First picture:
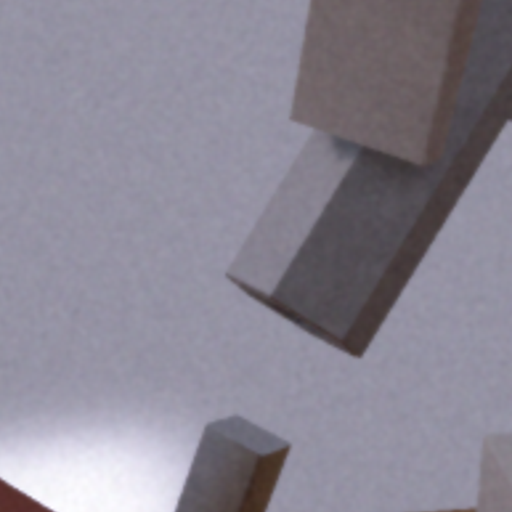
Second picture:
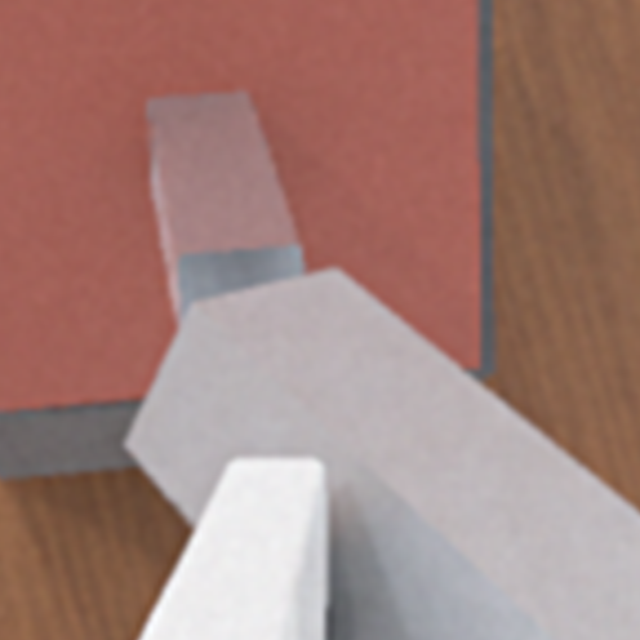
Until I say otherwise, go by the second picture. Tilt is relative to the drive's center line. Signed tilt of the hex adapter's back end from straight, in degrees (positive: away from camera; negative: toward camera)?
+8°
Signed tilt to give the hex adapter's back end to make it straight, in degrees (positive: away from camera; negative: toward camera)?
-8°
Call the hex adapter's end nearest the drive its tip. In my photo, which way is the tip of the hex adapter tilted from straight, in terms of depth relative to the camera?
Toward the camera
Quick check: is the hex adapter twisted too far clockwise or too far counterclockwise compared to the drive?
clockwise
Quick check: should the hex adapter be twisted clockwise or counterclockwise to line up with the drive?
counterclockwise
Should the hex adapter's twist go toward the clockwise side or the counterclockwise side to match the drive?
counterclockwise
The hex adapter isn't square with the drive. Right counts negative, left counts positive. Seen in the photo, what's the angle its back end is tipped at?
-19°
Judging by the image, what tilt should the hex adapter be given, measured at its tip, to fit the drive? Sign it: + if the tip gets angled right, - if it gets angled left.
19°
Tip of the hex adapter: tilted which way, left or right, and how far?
19° to the left
